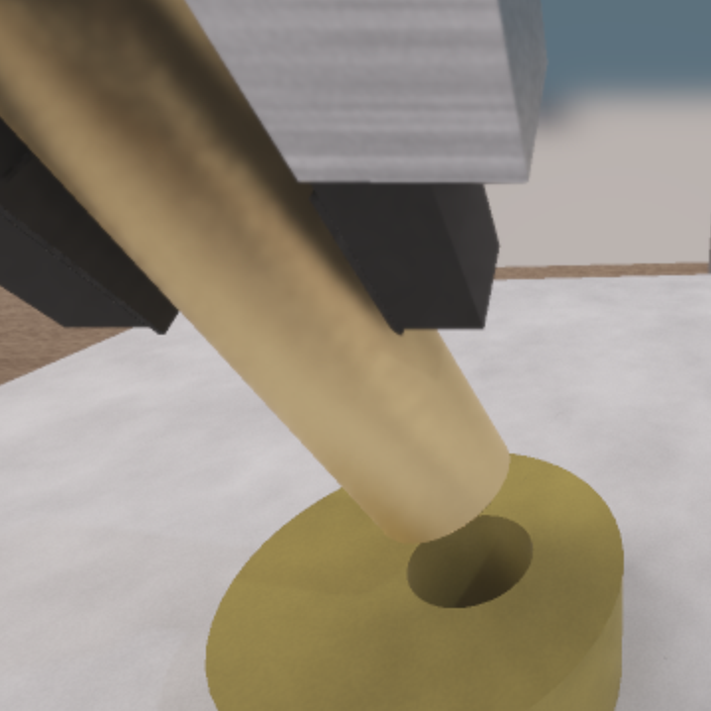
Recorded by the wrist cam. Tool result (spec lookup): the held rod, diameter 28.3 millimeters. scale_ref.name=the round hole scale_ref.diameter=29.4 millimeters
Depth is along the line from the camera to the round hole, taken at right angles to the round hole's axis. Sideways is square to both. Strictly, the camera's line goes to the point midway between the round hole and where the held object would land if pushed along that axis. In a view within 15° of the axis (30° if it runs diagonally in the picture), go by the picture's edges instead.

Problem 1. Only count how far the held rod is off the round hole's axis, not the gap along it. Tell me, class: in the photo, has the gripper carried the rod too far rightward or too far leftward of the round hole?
It has carried it too far leftward.
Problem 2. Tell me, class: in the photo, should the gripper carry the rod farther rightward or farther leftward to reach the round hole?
It should carry it farther rightward.
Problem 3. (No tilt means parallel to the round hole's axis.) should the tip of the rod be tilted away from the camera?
no
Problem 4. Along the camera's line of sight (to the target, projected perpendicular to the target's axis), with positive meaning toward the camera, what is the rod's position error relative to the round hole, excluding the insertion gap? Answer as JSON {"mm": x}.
{"mm": 7}
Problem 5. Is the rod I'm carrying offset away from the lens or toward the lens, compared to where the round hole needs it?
It's offset toward the lens.
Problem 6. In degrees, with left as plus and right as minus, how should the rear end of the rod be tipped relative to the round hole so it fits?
-20°
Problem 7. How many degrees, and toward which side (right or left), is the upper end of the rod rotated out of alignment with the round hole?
20° to the left
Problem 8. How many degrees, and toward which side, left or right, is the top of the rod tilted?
20 degrees, left
